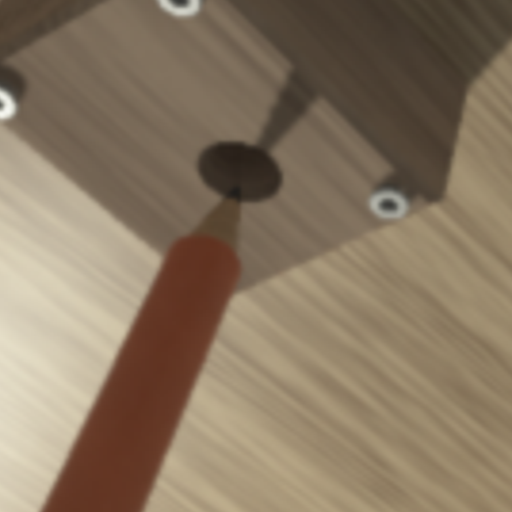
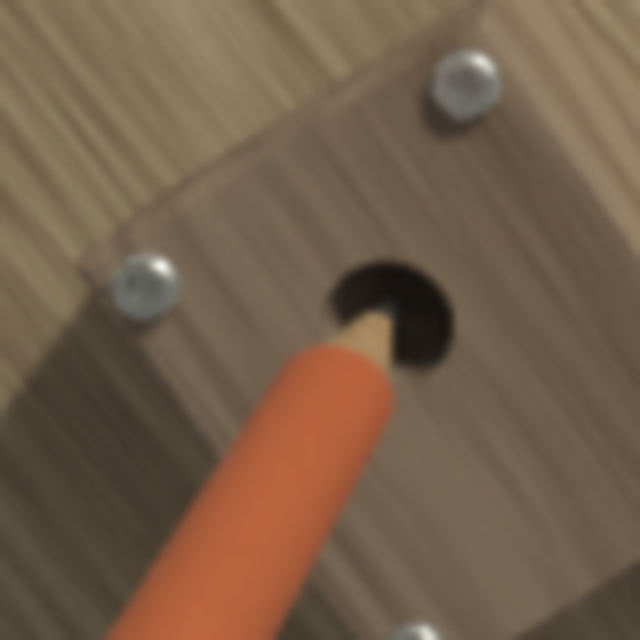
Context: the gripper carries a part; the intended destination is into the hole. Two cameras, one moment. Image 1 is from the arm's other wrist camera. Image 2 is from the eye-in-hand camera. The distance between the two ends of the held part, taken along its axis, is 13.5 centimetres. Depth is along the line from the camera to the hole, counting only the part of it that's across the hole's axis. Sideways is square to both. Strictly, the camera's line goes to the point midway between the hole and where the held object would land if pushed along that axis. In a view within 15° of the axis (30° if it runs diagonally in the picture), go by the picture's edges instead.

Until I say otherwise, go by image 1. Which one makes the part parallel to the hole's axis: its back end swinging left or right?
Right

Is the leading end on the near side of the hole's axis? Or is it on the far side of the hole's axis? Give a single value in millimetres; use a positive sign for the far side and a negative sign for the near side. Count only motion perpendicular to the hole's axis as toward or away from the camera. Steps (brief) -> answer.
Image 1: leading end at (237, 188), hole at (239, 172)
Image 2: leading end at (387, 307), hole at (388, 324)
Let g be the gap along the axis, d the offset away from image 1's camera, and s the offset to the right in image 1
s ≈ 0.6 mm
In image 1 it looks 2.4 mm out along the axis: 0.72 g + 0.69 d = 2.4
In image 2 it looks -1.2 mm out along the axis: 0.38 g - 0.9 d + 0.22 s = -1.2
Solving: g = 1.4 mm, d = 2.1 mm
Answer: 2.1

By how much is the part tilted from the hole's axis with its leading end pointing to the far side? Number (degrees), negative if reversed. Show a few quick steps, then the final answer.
Leading end at (237, 188)
50 mm back along its center line: (128, 431)
If it were straight, that would be at (132, 470)
The difference has a component of 33.0 px to the near side
At about 4.76 px/mm, that's 33.0 / 4.76 = 6.9 mm
Its back end leans asin(6.9 / 50) = 8° that way, so its leading end points to the far side
Answer: 8
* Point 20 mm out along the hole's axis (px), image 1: (202, 271)
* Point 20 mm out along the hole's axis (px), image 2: (331, 396)
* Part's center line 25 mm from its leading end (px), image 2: (309, 438)
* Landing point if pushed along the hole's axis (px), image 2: (390, 302)
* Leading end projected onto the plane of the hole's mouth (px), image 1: (240, 182)

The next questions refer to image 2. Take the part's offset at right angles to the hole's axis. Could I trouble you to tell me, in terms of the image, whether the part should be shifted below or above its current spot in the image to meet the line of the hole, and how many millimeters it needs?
Below, 2.1 mm

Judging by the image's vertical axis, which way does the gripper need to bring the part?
Down
